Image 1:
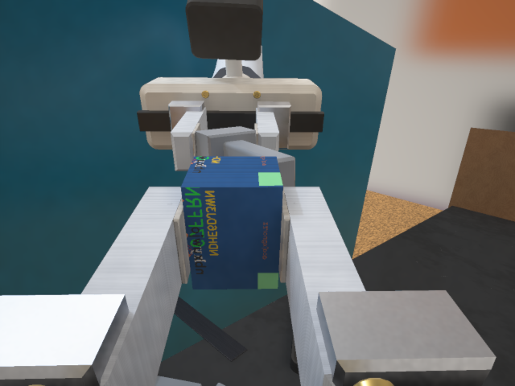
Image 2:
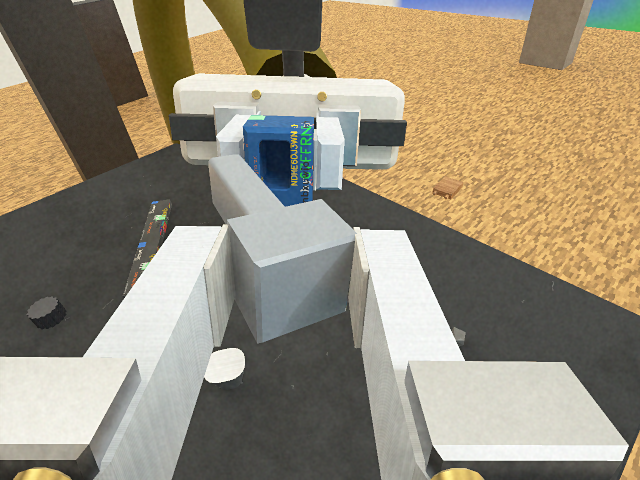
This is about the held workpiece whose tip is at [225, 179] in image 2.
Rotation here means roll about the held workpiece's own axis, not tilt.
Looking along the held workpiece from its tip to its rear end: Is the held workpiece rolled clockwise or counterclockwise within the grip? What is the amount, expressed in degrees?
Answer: 2.2 degrees counterclockwise
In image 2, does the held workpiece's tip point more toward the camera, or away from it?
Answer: Away
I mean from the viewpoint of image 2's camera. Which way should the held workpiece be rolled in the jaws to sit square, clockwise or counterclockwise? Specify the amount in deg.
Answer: 2.2 degrees counterclockwise
